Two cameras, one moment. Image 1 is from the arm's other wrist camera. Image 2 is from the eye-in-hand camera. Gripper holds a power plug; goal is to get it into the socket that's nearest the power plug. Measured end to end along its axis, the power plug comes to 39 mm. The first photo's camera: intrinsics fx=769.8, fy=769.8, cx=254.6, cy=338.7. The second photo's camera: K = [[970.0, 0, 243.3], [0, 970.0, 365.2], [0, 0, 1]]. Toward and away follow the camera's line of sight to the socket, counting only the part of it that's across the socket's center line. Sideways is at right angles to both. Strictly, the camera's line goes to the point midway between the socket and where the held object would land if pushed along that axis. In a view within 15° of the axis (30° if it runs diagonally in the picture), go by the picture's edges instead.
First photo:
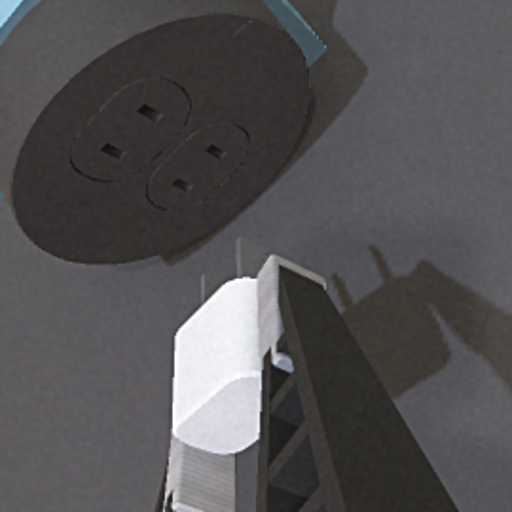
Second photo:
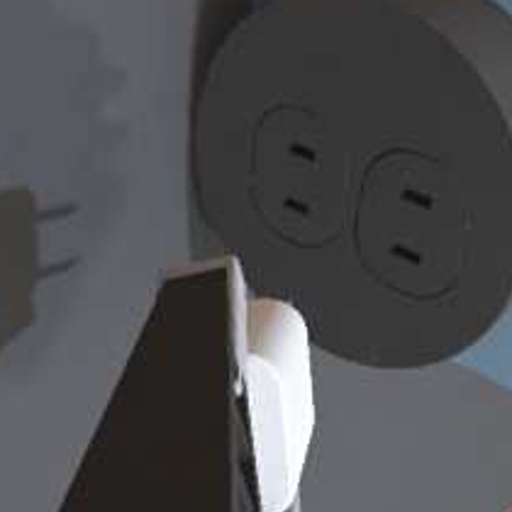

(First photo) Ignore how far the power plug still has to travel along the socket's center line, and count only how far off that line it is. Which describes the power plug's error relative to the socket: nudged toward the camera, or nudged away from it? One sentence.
It's nudged toward the camera.
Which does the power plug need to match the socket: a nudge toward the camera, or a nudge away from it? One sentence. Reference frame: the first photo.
It needs a nudge away from the camera.
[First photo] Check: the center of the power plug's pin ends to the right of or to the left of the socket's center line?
right
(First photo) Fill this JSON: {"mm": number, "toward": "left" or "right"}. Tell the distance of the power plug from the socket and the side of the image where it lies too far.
{"mm": 3.6, "toward": "right"}
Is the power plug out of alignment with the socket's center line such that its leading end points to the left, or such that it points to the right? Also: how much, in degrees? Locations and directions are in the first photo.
right, 22°
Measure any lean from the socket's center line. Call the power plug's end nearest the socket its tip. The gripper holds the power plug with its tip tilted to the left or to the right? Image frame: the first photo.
The tip is tilted to the right.
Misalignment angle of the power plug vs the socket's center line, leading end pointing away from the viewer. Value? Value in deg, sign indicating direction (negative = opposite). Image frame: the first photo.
21
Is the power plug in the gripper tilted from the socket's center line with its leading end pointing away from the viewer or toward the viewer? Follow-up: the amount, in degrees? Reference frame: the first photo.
away, 21°
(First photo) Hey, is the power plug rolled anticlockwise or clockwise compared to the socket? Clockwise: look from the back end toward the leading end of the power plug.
anticlockwise
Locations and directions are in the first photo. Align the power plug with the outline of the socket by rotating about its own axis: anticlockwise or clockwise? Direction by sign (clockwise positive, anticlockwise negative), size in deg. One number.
15
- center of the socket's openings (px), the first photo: (131, 132)
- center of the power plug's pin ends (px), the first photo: (232, 261)
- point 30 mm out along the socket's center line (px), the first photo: (191, 228)
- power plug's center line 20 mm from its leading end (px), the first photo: (234, 336)
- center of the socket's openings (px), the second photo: (410, 226)
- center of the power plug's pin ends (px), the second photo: (276, 335)
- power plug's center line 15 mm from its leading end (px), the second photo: (262, 370)
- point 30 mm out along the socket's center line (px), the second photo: (322, 287)
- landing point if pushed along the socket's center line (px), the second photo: (406, 242)
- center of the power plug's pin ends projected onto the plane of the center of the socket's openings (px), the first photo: (143, 121)
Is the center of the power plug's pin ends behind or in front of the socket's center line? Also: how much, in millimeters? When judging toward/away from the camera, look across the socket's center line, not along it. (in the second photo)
behind, 3.1 mm
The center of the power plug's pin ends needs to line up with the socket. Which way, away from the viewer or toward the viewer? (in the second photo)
toward
